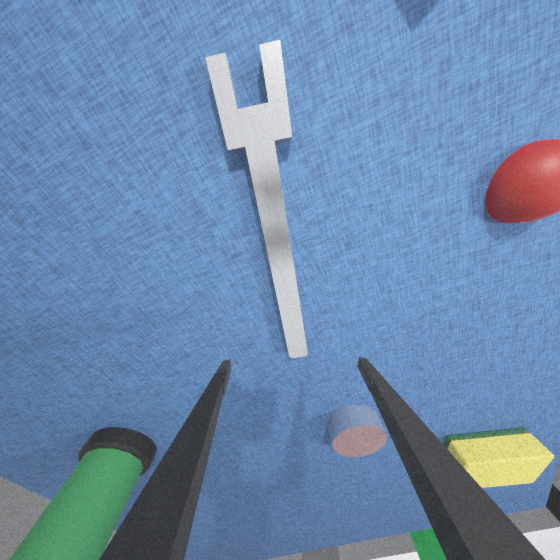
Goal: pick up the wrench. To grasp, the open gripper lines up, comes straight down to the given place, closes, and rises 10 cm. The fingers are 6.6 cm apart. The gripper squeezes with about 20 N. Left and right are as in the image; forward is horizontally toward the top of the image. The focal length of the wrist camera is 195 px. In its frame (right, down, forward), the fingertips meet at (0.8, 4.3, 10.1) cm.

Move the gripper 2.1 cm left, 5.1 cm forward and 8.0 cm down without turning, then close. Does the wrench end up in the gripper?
Yes

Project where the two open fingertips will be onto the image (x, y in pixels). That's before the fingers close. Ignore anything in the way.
(217, 233) and (302, 233)

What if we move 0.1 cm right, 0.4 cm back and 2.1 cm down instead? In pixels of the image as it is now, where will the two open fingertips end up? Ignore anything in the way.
(239, 341) and (345, 339)

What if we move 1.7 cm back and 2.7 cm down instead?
(241, 349) and (338, 348)

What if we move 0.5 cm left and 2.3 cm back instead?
(226, 394) and (342, 391)
